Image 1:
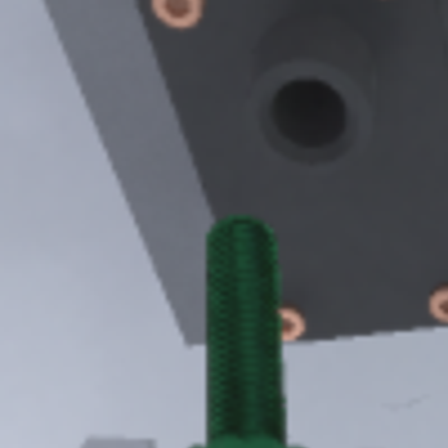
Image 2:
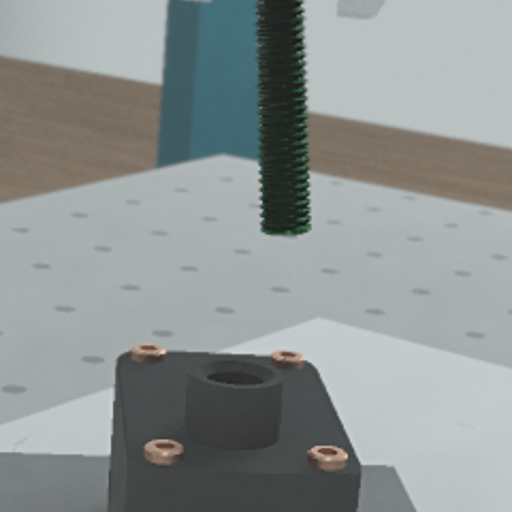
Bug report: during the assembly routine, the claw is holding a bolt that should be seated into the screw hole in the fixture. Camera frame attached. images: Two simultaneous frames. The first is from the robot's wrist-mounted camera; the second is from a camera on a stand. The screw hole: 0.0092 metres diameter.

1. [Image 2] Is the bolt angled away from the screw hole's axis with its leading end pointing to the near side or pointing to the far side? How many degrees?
Near side, 1 degree
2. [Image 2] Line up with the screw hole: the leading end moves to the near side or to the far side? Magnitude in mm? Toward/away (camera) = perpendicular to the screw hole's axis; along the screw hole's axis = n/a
Far side, 0.3 mm
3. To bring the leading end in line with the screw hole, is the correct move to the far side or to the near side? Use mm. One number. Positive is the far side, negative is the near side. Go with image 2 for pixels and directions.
0.3
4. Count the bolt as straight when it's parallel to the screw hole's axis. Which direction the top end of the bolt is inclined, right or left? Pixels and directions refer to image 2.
It is inclined to the left.
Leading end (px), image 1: (241, 243)
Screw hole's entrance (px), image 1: (308, 120)
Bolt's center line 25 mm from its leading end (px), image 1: (245, 407)
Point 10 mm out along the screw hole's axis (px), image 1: (302, 172)
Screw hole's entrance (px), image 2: (236, 372)
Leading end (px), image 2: (285, 230)
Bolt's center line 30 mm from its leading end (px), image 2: (280, 28)
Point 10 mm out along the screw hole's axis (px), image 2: (241, 310)
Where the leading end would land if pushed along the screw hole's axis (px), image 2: (272, 376)
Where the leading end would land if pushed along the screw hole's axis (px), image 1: (261, 118)
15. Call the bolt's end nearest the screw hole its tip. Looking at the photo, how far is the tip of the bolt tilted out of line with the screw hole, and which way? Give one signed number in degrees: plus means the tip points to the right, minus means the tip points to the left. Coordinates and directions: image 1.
-7°
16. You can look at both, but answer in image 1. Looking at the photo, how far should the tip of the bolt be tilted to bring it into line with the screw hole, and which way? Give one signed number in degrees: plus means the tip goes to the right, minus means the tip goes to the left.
7°
